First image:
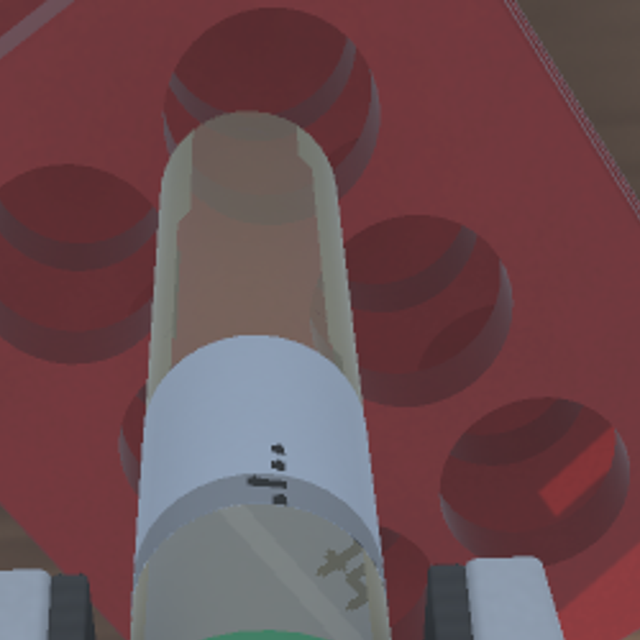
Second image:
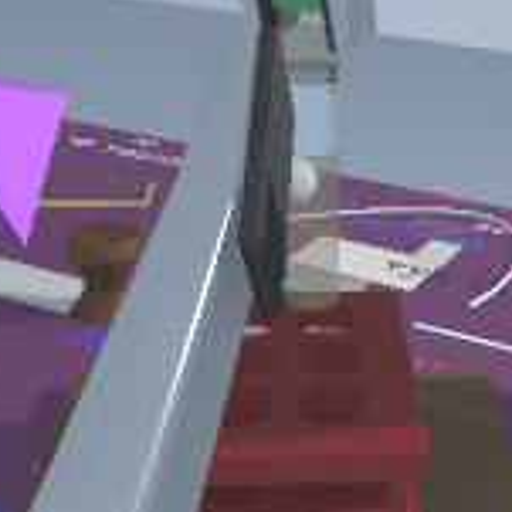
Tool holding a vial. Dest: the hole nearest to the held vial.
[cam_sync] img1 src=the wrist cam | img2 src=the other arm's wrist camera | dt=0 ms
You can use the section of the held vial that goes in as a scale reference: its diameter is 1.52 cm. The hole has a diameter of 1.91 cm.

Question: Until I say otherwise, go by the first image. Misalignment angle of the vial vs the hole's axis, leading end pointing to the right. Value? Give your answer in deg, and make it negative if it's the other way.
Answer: 2

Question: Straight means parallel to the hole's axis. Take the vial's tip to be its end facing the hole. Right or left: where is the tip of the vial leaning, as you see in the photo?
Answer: right

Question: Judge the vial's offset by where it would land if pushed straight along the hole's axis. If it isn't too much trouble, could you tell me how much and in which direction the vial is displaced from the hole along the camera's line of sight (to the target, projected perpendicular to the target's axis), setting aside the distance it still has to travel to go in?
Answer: 4 mm away from the camera

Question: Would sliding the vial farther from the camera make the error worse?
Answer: Yes

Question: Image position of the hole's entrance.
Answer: (271, 119)

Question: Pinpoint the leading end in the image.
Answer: (248, 195)

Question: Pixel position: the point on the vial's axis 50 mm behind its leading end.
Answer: (255, 473)

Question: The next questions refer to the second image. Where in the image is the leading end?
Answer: (312, 301)

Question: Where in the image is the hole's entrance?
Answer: (327, 318)

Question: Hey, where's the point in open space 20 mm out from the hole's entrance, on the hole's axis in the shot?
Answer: (329, 254)

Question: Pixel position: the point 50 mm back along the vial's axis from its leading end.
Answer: (310, 130)

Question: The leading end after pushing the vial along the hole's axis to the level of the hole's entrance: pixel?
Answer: (311, 321)

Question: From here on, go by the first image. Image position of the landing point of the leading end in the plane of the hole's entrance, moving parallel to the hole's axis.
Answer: (244, 168)

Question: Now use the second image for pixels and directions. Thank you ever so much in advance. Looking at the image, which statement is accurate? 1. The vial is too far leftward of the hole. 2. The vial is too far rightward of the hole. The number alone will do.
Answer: 1

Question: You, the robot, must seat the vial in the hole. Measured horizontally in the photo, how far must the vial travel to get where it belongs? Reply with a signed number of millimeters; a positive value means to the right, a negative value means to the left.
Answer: +4 mm

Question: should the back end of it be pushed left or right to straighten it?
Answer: right
